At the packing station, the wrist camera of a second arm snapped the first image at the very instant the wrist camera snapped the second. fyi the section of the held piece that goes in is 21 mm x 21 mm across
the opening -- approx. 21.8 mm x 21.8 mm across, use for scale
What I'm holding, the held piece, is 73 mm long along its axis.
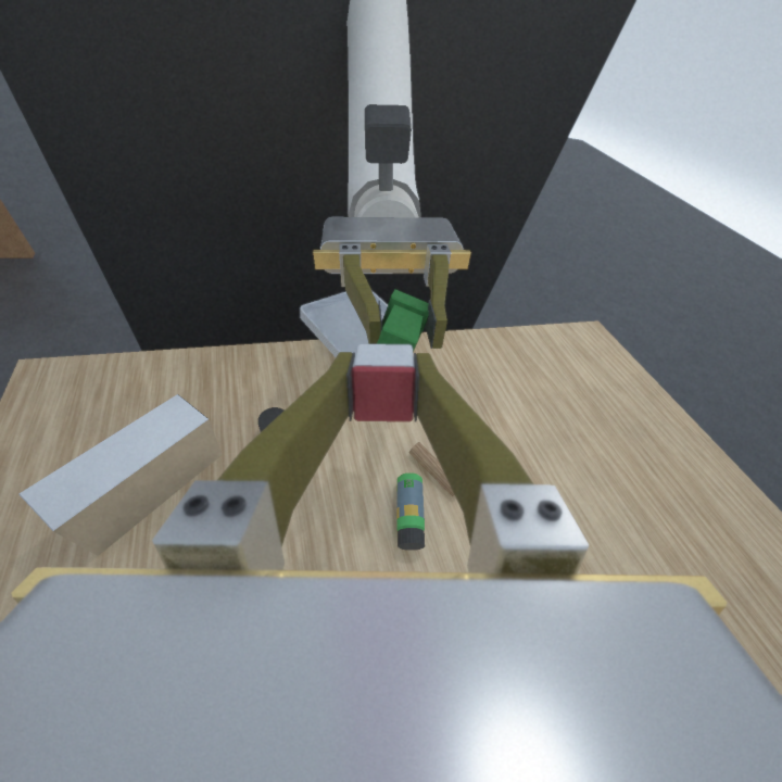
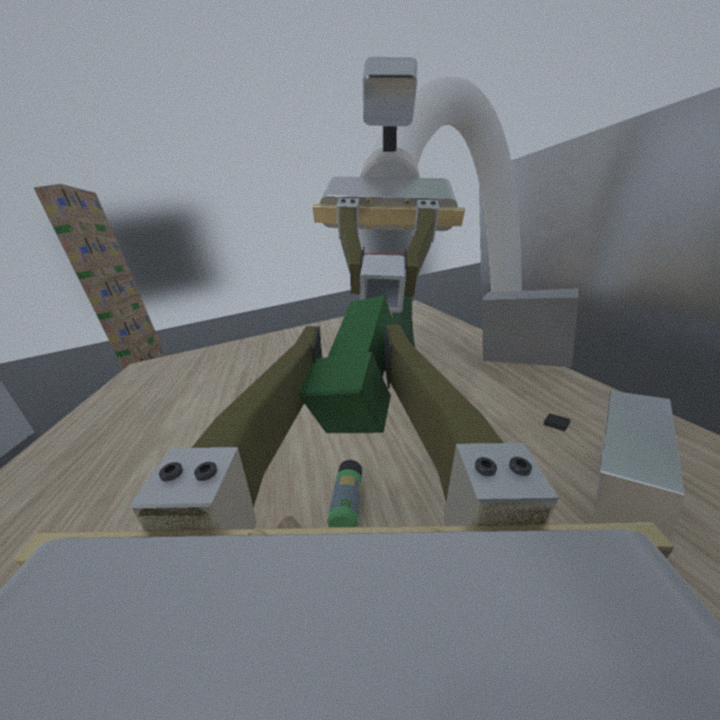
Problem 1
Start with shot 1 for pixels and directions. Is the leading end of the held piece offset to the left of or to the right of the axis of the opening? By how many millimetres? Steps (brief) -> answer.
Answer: Leading end at (393, 351), opening at (384, 369)
Gap along the axis ≈ 20.9 mm
Pushed straight in, it lands at (393, 366)
Its miss has a component of 8.4 px to the right
Scale that way ≈ 1.94 px/mm
Offset = 8.4 / 1.94 = 4.3 mm
Answer: 4.3 mm right
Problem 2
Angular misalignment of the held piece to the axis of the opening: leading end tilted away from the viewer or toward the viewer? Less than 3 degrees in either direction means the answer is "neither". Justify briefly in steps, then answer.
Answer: Leading end at (393, 351)
50 mm back along its center line: (403, 324)
If it were straight, that would be at (393, 324)
The difference has a component of 0.7 px toward the viewer
At about 1.39 px/mm, that's 0.7 / 1.39 = 0.5 mm
Its rear end leans asin(0.5 / 50) = 1° that way, so its leading end points away from the viewer
Answer: neither
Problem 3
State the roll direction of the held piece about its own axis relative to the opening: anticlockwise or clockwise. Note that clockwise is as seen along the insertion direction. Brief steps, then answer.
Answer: Across its leading end, its midline runs from (378, 345) to (408, 357)
Matched to the opening, that would run from (377, 350) to (410, 352)
So it's rolled about 20° anticlockwise
Answer: Anticlockwise
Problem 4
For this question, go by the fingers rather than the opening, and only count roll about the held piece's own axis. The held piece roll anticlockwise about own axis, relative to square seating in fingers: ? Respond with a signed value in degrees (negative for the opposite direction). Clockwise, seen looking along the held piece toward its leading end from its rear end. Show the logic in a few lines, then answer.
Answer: Across its leading end, its midline runs from (378, 345) to (408, 357)
Square in the fingers, that would run from (377, 350) to (410, 352)
So it's rolled about 20° anticlockwise
Answer: 20
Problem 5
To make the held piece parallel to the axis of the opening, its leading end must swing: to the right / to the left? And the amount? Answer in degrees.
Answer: 8 degrees right
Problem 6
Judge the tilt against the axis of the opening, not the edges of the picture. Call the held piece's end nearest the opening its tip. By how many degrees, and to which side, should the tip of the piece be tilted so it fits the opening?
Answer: 8° to the right
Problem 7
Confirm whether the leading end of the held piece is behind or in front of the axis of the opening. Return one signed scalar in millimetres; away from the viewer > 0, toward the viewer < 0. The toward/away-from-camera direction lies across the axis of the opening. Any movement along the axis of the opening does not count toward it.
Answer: -1.6
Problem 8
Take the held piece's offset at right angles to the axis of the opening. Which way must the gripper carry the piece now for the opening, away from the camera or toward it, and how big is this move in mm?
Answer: Away from the camera, 1.6 mm.
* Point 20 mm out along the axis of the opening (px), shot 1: (385, 354)
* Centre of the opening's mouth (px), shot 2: (381, 294)
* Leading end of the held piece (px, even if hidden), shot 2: (373, 312)
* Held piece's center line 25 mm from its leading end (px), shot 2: (364, 340)
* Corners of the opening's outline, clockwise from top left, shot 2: (364, 278), (400, 280), (397, 309), (364, 307)
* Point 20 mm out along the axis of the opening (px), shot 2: (380, 313)
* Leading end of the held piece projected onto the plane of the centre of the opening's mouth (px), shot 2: (375, 292)
